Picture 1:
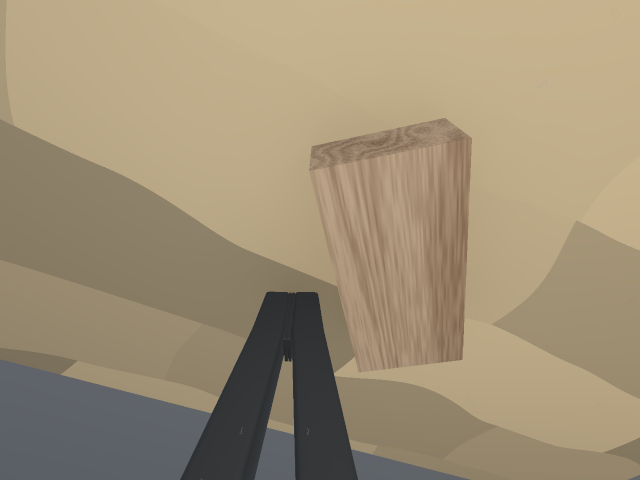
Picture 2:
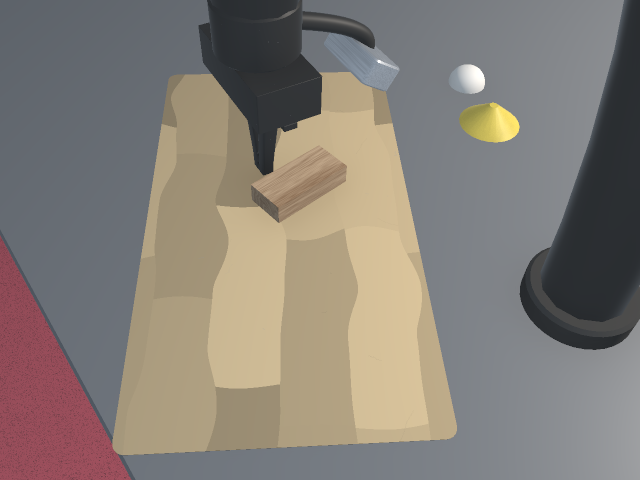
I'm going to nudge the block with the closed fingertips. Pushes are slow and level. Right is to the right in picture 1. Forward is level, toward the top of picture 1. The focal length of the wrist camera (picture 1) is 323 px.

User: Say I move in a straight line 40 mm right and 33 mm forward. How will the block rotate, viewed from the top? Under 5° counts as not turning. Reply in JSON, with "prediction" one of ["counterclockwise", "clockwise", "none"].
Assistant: {"prediction": "clockwise"}

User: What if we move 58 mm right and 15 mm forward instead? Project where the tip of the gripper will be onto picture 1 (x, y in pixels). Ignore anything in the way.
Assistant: [463, 271]

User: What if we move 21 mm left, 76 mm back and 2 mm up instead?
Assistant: [256, 419]

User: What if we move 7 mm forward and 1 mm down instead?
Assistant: [291, 286]

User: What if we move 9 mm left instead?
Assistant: [268, 303]
